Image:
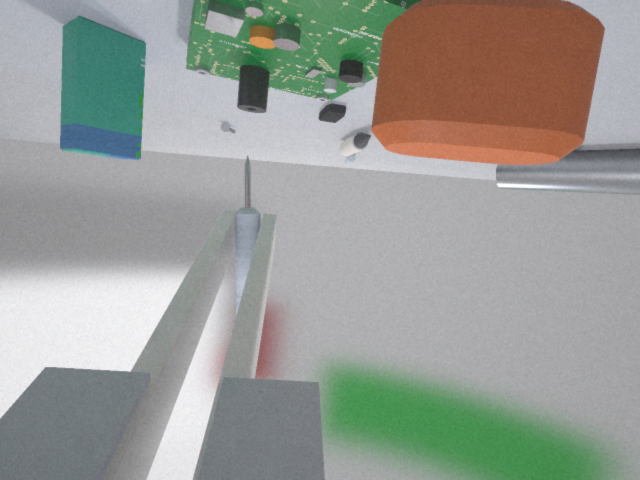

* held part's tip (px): x=247, y=155
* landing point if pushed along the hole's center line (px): x=251, y=103
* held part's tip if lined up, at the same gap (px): x=247, y=157

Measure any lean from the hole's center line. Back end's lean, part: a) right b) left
a

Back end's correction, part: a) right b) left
b
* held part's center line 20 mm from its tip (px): x=247, y=214
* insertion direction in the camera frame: [0.11, -0.99, -0.11]
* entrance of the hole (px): x=251, y=109
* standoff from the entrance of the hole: 17.2 mm

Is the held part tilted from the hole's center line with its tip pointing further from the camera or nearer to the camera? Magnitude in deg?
2° further
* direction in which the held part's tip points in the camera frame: [0.02, -0.99, -0.11]

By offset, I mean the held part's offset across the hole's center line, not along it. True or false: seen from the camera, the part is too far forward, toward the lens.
True

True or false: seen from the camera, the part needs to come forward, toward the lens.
False
